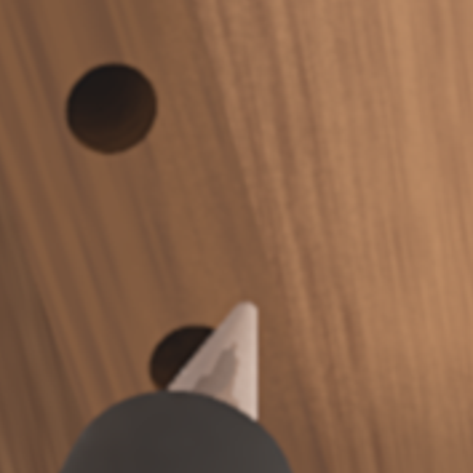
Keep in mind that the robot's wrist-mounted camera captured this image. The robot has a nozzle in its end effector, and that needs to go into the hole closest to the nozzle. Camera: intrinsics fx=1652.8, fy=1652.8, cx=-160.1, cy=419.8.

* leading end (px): (245, 313)
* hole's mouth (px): (111, 108)
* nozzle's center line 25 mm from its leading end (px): (202, 430)
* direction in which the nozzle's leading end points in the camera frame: [0.33, -0.37, 0.87]
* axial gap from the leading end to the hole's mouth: 53.9 mm
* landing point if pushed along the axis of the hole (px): (135, 151)
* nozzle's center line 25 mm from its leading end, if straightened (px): (329, 437)
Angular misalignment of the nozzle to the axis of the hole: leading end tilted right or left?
right
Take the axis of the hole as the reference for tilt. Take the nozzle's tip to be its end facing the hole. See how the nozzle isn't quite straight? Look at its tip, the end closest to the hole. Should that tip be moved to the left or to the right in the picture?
Left
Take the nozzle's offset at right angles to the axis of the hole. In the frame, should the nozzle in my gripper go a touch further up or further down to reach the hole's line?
up
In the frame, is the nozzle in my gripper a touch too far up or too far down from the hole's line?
down
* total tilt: 19 degrees
